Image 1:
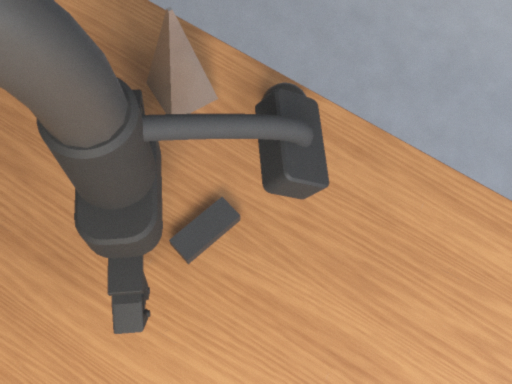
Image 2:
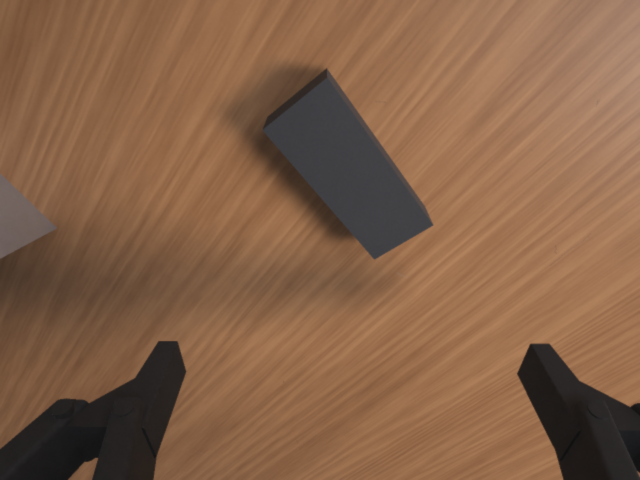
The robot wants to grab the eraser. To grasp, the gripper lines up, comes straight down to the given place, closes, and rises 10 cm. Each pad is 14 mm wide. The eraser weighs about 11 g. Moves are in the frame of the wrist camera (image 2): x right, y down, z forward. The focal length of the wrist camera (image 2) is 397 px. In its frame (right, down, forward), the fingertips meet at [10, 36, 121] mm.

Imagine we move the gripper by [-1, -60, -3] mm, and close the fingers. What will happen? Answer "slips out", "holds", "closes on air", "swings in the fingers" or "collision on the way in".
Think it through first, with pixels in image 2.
Open fingertips: [176, 160] and [524, 161]
Their height above the table: 5 mm
Way in: clear.
The fingers overlap it by 7 mm from their tips.
Width at the pads: 36 mm
Once gripped, the pads press on it head-on.
Weight: about 11 g
Center of mass: [352, 172], 4 mm horizontally from the middle of where it's gripped
The pads can hold that.
Answer: holds

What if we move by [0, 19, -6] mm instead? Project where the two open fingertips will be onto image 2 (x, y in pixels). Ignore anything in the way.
[175, 430] and [533, 432]
